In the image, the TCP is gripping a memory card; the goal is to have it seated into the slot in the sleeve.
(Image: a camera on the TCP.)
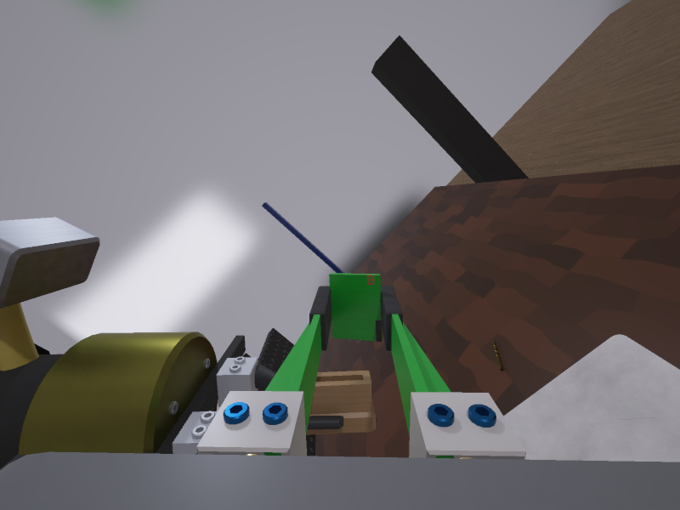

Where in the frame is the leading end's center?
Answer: (357,339)

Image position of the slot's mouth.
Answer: (334,378)

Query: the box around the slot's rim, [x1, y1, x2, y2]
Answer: [305, 374, 363, 382]

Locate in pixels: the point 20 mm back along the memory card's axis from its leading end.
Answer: (355,298)

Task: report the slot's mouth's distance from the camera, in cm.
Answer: 15.6 cm

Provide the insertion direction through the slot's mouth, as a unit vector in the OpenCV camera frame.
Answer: [0.04, 0.98, 0.19]

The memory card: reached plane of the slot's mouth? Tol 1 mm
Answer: no

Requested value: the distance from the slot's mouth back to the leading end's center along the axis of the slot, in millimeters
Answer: 13

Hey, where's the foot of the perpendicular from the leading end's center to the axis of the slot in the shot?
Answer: (333,351)

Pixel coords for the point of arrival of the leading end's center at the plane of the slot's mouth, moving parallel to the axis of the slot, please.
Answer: (357,364)

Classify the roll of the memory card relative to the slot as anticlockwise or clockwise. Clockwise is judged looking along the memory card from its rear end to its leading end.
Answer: clockwise

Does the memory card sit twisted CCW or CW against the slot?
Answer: It sits twisted 18° CW.

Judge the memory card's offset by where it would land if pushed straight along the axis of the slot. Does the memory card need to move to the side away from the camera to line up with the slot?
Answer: No

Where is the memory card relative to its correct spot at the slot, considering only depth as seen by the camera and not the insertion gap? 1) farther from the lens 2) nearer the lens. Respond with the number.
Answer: 1

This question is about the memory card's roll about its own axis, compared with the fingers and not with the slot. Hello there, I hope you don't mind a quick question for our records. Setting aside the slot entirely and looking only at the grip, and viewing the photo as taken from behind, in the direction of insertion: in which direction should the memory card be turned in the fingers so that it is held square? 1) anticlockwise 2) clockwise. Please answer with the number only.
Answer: 1

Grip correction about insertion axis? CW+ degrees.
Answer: -14°

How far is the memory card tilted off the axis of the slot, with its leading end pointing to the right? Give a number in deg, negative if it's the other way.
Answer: 1
